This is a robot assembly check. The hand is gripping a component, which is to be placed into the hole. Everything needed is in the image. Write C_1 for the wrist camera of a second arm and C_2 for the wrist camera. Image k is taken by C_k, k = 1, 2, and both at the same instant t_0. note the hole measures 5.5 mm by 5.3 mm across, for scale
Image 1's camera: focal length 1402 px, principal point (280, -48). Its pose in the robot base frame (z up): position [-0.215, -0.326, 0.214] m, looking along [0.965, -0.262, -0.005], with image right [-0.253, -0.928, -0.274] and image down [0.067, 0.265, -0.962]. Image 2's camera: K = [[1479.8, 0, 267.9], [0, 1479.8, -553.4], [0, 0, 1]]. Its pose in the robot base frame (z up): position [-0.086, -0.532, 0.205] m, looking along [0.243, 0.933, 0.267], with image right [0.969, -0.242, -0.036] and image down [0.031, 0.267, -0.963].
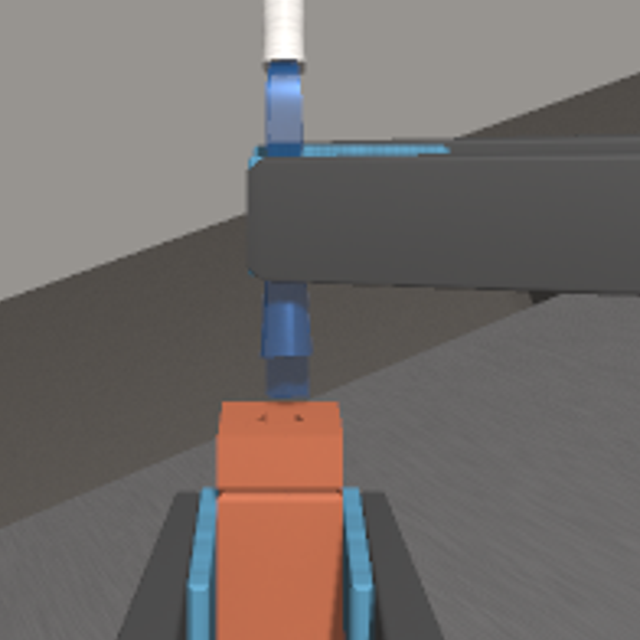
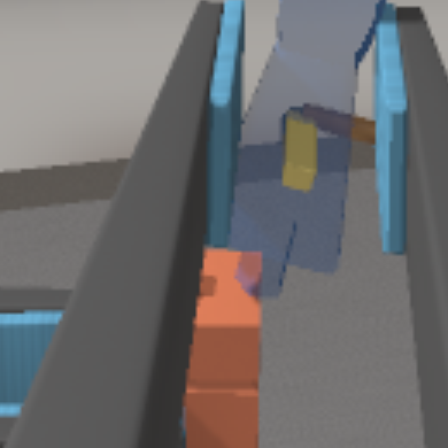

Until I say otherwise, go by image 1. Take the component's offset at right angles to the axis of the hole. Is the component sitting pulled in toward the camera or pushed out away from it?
Pushed out away from the camera, 7.0 mm.
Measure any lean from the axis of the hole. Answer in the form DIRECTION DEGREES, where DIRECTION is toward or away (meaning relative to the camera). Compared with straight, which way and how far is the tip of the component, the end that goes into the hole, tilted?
toward 13
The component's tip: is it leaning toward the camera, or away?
toward
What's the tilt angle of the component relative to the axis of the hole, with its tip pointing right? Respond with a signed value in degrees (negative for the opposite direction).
1
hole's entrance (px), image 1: (280, 418)
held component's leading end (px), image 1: (287, 397)
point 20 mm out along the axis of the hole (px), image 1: (280, 246)
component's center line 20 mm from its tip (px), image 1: (285, 231)
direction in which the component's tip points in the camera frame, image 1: [0.01, 0.96, -0.28]
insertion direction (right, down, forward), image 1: [0.00, 1.00, -0.05]
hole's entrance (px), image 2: (194, 285)
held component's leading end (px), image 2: (258, 285)
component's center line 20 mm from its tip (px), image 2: (303, 106)
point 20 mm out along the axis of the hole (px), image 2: (197, 102)
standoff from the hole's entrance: 0.6 mm
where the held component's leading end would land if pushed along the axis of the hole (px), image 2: (258, 291)
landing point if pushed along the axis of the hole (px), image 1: (287, 402)
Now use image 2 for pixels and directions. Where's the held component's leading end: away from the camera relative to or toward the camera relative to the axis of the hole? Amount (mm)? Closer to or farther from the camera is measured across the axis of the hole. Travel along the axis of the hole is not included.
1.1 mm toward
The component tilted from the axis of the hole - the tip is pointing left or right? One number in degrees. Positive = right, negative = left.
-13
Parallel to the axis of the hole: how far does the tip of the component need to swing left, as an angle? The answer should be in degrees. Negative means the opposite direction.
-13
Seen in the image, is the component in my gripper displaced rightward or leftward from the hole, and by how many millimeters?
Rightward, 7.0 mm
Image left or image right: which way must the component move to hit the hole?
Image left
